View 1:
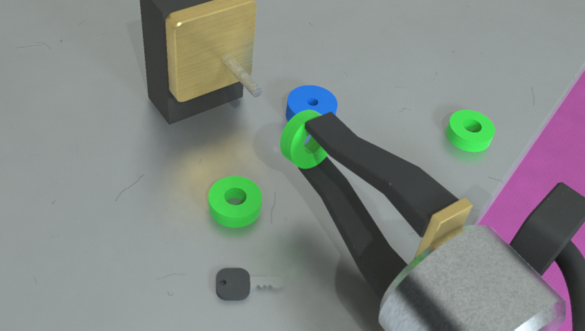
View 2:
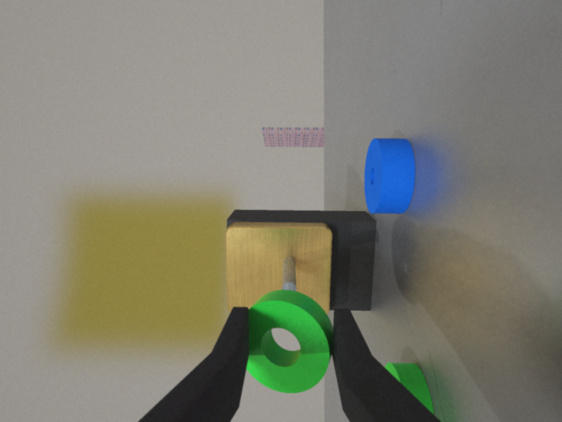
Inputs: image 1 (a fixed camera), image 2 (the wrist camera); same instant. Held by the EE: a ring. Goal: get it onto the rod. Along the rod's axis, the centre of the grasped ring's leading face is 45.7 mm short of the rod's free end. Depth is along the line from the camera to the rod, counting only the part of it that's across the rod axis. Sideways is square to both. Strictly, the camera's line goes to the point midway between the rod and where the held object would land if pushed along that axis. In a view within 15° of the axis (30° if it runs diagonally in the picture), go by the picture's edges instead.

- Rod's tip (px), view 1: (257, 92)
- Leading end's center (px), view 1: (302, 135)
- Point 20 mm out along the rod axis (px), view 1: (274, 111)
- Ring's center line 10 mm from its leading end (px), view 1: (312, 142)
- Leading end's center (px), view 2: (289, 332)
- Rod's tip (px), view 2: (289, 288)
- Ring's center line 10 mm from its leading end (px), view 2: (281, 346)
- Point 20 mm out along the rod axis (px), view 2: (289, 307)
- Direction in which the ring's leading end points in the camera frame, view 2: [0.31, -0.15, 0.94]
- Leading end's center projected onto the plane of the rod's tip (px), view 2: (289, 283)
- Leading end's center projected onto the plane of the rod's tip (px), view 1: (261, 91)
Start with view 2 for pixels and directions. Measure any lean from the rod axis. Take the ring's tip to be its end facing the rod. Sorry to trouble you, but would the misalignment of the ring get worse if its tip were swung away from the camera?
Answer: Yes
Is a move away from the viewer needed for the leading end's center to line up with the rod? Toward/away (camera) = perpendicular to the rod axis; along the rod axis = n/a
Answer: Yes
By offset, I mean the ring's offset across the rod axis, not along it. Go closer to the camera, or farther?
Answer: Farther.
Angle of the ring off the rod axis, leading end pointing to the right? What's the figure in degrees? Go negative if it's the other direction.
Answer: 16.7
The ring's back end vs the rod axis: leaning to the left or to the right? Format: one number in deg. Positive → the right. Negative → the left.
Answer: -16.7
